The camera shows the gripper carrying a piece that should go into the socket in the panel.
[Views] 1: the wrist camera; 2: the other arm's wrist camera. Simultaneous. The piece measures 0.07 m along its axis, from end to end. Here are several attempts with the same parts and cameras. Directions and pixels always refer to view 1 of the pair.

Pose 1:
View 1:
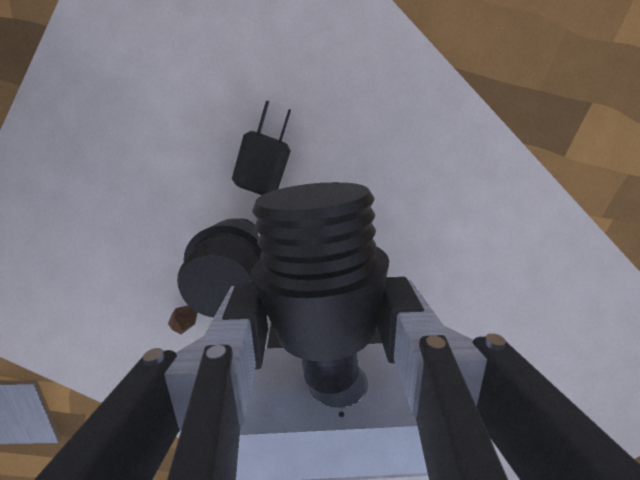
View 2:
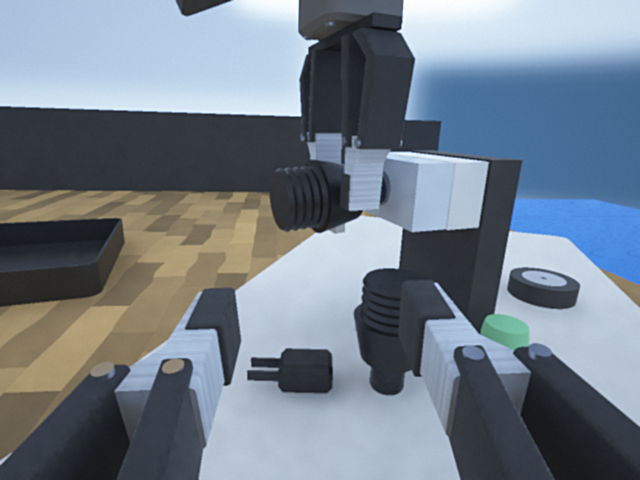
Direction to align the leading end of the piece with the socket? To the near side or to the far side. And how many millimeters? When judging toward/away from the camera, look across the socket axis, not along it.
Near side, 0.4 mm
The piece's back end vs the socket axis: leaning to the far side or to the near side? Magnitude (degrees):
Far side, 3°
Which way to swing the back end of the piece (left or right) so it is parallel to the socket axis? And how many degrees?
Right, 4°

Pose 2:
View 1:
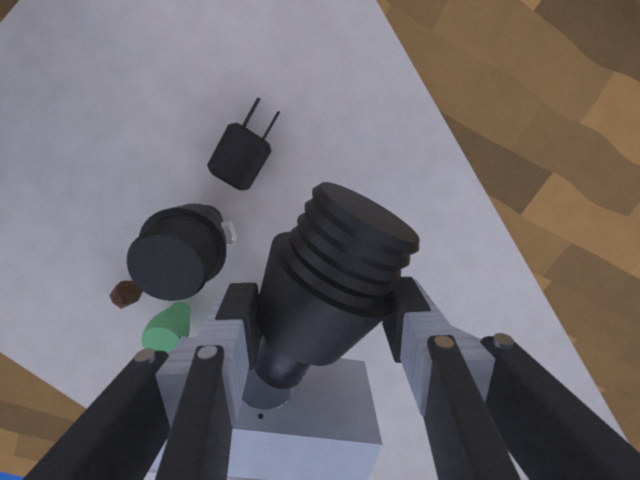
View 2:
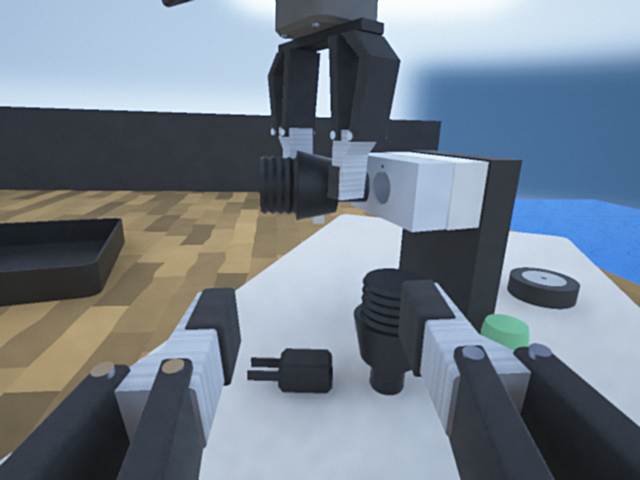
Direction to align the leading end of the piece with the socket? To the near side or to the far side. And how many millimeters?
Far side, 0.2 mm
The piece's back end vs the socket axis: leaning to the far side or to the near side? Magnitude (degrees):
0°
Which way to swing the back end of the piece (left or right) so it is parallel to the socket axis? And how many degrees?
Left, 15°
